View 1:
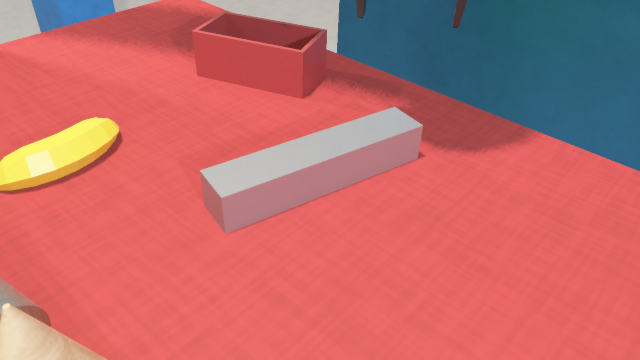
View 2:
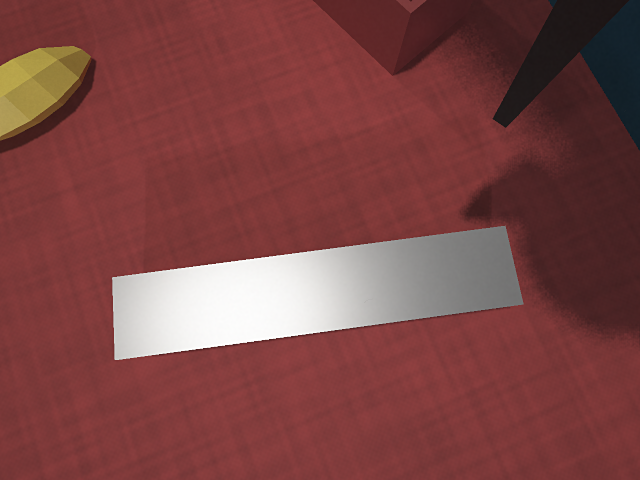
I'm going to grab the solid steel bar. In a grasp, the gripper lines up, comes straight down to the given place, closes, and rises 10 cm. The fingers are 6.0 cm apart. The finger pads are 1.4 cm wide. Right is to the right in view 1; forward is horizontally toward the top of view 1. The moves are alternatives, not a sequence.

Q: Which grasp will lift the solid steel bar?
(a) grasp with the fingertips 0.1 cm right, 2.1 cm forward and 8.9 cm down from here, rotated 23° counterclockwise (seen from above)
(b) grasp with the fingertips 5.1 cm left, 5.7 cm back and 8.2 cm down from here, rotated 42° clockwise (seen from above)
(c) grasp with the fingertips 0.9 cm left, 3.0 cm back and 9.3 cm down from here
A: (b)

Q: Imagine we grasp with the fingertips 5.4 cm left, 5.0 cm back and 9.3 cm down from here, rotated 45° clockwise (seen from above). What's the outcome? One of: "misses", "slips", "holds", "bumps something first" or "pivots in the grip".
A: holds

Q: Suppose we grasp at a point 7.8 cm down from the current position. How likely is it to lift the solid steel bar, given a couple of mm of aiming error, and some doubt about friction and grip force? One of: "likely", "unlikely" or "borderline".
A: unlikely

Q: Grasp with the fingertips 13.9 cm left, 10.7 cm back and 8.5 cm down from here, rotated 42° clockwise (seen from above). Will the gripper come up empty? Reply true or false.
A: true

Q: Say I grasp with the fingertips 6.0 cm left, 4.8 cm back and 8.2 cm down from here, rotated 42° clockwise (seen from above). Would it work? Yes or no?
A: Yes
